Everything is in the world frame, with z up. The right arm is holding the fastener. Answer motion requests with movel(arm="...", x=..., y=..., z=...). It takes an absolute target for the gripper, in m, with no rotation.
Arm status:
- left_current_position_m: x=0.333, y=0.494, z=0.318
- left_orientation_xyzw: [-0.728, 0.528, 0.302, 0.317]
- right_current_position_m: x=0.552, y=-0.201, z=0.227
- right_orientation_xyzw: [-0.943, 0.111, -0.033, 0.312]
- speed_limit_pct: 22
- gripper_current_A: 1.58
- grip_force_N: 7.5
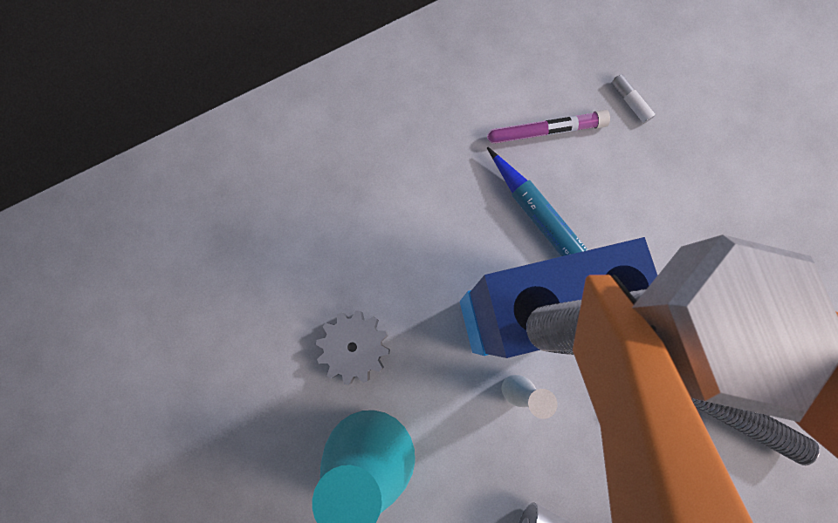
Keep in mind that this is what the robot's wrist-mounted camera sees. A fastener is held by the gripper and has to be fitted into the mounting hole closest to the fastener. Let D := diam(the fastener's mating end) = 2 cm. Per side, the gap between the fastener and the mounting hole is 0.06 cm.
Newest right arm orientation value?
[-0.943, 0.111, -0.033, 0.312]
